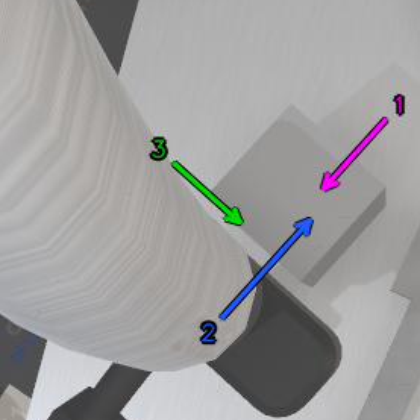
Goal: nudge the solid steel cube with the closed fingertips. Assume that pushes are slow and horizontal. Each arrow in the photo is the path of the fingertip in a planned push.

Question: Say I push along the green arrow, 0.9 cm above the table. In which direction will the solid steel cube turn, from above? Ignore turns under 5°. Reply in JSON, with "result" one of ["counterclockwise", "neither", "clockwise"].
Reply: {"result": "counterclockwise"}
